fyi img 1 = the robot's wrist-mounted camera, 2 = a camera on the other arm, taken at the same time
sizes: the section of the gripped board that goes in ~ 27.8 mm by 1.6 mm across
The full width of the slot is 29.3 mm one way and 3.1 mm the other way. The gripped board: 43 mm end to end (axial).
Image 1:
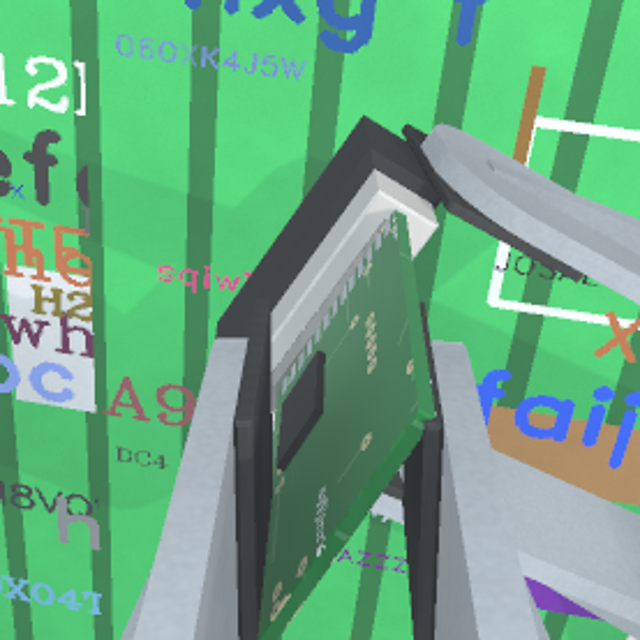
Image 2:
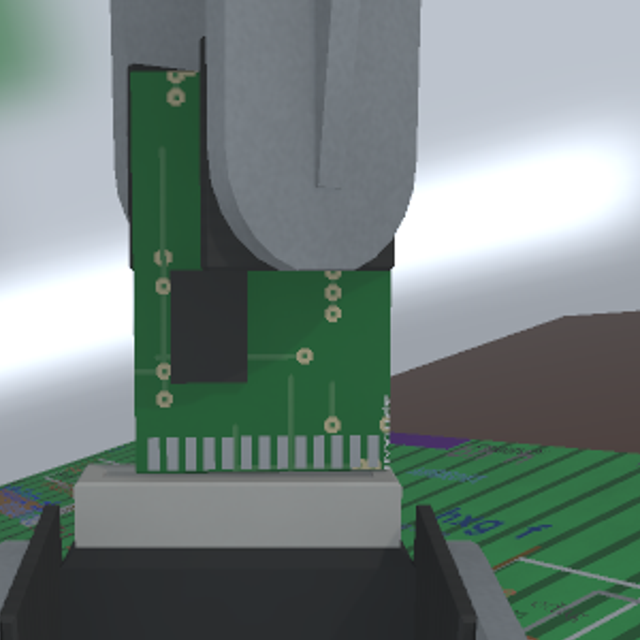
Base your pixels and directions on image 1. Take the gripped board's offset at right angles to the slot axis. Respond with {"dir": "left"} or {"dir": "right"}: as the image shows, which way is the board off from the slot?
{"dir": "right"}
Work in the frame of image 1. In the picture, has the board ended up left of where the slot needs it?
No
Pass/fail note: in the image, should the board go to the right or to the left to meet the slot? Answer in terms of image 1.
To the left
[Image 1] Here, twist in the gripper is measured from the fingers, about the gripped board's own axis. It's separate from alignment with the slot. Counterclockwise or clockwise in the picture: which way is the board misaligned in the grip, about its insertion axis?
clockwise
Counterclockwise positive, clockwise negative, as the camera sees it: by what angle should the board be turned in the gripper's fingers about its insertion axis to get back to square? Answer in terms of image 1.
29.9°
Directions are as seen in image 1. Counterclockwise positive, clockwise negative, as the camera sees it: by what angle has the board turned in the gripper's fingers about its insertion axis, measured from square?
-29.9°
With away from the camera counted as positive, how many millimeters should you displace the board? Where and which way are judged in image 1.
2 mm
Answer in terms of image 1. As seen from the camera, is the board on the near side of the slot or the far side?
near
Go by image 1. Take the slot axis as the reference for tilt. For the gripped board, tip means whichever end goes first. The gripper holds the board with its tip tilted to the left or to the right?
The tip is tilted to the right.
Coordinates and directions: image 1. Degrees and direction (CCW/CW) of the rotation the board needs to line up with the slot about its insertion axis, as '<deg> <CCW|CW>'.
3.3 CW
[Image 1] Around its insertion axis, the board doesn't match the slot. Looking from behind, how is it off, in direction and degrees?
Counter-clockwise by 3.3°
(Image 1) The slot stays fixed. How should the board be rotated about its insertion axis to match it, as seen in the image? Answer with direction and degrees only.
clockwise 3.3 degrees
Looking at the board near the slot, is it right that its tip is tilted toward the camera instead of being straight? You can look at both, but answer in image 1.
No
